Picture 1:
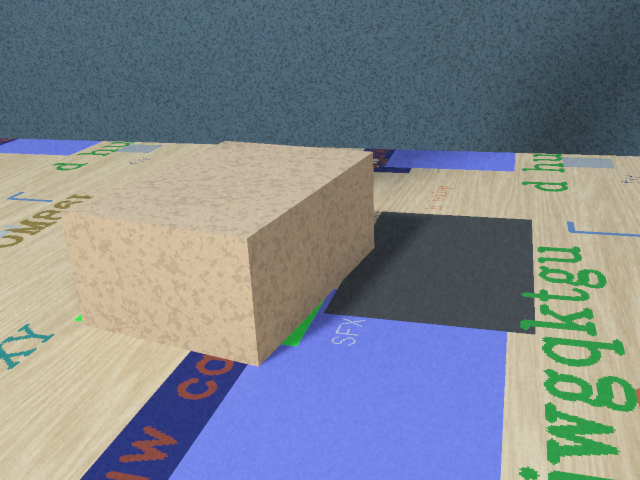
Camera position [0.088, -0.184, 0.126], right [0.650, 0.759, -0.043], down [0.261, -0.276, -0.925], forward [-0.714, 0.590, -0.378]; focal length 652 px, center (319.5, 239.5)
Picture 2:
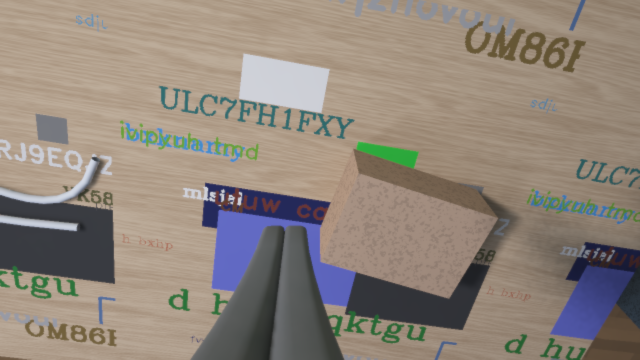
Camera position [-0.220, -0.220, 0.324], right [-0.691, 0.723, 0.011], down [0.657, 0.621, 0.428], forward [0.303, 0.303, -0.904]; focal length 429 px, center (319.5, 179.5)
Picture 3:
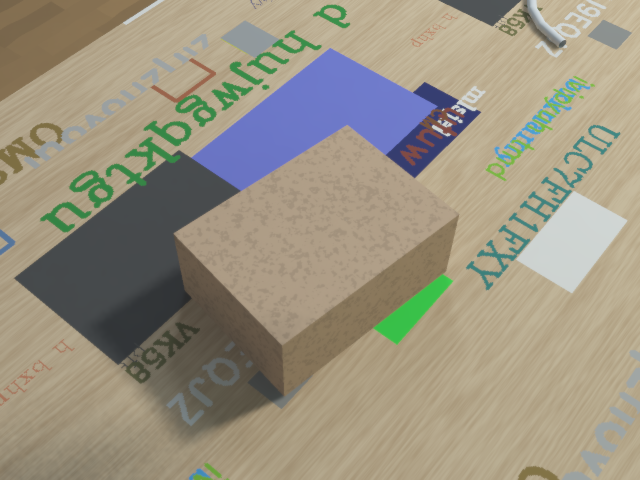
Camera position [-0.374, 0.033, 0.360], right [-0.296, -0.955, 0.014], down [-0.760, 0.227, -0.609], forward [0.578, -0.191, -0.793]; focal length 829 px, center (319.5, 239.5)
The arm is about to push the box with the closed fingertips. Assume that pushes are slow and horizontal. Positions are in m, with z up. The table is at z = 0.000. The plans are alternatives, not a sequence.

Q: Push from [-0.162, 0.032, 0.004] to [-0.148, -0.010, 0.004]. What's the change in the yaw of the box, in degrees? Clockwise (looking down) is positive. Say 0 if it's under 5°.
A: 0

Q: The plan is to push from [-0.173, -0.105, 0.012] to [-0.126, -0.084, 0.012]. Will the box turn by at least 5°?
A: Yes

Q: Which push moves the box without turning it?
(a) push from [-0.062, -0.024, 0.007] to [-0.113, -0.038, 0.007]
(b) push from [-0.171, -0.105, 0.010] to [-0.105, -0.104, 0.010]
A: (a)
